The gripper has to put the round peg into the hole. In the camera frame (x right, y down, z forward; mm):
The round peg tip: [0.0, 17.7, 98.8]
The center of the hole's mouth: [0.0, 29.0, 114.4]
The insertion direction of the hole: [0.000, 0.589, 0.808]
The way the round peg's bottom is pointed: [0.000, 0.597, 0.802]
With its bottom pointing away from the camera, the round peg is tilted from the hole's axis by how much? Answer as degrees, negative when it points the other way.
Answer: -0.6
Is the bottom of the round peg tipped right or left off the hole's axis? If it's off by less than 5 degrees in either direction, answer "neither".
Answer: neither
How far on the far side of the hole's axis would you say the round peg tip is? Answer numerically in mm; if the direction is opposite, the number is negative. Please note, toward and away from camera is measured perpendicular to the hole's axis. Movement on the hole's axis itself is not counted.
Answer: 0
